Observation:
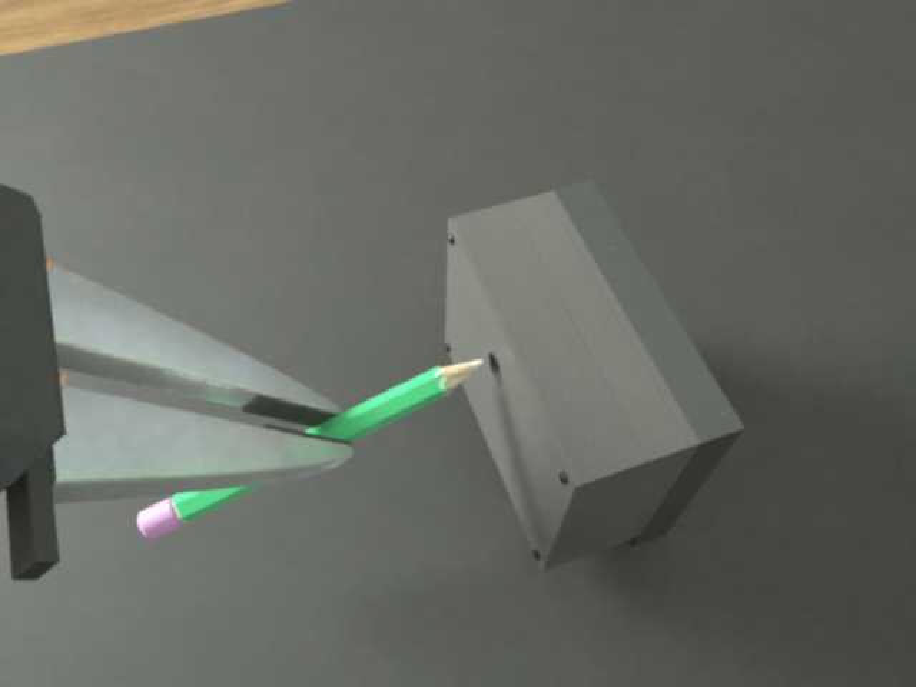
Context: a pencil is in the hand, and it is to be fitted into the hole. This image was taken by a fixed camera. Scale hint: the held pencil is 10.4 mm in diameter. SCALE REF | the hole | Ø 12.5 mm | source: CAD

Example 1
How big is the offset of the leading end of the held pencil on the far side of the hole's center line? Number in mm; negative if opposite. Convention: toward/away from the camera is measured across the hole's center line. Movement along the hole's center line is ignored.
-1.0
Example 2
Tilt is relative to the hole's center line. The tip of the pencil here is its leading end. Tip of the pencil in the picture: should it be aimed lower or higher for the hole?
lower
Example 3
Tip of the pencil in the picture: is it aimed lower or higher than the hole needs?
higher
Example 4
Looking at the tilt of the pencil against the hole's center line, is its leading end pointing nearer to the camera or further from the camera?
Nearer
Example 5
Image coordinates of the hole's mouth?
[495, 369]
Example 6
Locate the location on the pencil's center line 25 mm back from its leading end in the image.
[419, 392]
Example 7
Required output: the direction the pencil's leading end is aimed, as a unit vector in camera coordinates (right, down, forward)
[0.90, -0.44, 0.08]
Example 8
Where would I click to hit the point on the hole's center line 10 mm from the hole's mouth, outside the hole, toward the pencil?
[469, 377]
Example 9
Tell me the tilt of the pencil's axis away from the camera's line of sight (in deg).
85 deg
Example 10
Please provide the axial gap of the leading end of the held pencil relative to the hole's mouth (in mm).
4.1 mm
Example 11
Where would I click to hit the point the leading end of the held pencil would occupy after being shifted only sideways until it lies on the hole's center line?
[485, 372]
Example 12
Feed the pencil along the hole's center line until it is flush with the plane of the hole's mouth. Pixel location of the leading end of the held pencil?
[492, 358]
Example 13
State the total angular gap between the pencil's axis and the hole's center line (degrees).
12 deg
